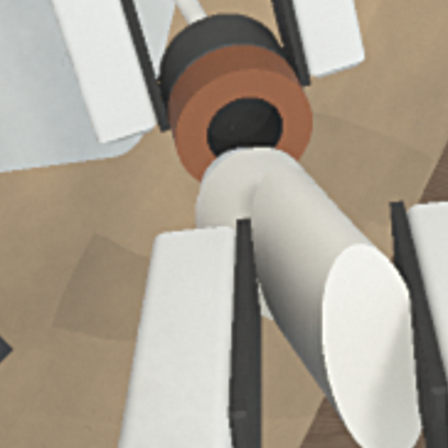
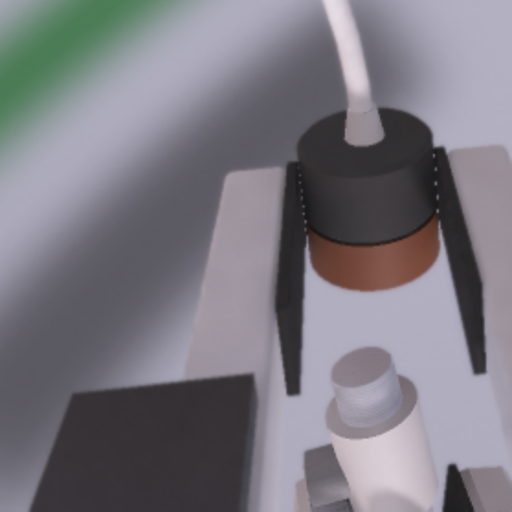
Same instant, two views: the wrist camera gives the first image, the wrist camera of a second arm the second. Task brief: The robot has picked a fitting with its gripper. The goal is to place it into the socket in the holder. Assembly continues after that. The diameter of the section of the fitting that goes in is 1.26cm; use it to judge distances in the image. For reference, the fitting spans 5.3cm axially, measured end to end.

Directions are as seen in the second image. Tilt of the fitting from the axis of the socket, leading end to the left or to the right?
left

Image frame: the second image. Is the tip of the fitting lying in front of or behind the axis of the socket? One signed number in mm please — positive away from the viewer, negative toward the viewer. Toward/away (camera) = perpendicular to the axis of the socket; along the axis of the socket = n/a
-5.4

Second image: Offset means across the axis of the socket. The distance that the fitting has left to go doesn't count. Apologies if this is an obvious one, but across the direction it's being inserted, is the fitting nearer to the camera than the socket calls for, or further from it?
nearer

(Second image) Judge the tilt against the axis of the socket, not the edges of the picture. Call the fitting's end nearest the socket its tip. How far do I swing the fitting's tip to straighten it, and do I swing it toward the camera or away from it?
9°, toward the camera

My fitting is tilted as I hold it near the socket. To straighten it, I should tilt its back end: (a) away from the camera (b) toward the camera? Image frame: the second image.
a
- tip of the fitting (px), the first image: [237, 185]
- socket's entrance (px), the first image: [245, 131]
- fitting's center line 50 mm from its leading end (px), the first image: [364, 341]
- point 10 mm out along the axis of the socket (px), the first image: [257, 161]
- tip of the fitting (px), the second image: [360, 366]
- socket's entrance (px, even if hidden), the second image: [374, 247]
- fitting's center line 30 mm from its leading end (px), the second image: [397, 501]
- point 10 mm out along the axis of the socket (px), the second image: [378, 291]
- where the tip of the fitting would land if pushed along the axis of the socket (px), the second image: [350, 268]
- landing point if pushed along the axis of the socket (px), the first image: [212, 114]
